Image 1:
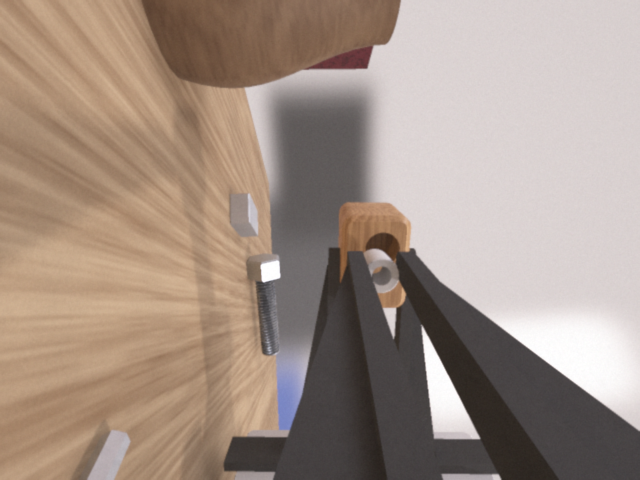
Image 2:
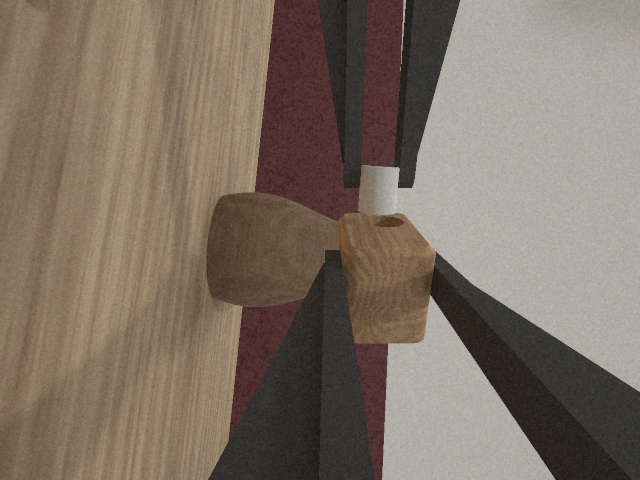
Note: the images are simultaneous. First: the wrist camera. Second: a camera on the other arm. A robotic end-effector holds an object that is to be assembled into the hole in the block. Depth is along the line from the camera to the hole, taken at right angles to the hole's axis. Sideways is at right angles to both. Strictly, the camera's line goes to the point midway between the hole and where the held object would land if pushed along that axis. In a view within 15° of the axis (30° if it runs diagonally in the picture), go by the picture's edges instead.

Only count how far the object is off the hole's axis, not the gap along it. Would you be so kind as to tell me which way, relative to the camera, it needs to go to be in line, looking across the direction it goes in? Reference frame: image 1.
Toward the camera

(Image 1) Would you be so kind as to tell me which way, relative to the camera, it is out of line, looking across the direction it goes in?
Away from the camera

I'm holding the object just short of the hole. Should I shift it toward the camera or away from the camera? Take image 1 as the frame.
I should shift it toward the camera.

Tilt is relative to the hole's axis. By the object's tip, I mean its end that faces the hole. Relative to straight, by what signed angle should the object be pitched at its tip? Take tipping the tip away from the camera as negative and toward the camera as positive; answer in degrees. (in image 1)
+4.4°

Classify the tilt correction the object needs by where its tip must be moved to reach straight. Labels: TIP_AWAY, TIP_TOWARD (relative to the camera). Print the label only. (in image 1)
TIP_TOWARD

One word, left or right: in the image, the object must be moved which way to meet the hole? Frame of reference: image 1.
right

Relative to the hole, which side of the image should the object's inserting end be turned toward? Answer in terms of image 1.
Right

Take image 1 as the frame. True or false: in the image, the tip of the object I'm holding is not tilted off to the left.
False

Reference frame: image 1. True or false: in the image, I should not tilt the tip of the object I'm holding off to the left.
True
